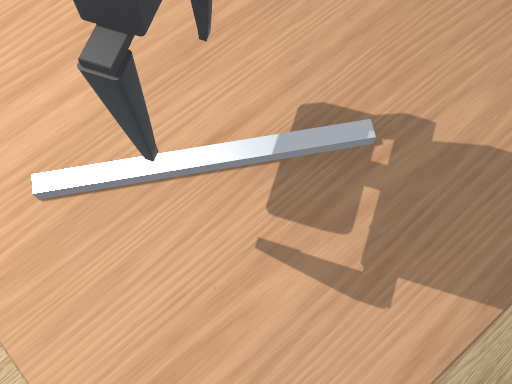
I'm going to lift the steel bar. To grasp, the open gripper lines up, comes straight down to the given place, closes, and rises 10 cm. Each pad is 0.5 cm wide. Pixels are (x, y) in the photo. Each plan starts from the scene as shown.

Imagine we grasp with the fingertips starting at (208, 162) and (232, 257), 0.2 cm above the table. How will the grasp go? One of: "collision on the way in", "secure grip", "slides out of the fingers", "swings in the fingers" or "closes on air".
collision on the way in

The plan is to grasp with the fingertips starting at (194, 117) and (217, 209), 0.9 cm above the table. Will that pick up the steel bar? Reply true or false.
true

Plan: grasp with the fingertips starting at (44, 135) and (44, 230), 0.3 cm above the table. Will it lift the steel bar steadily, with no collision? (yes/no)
no
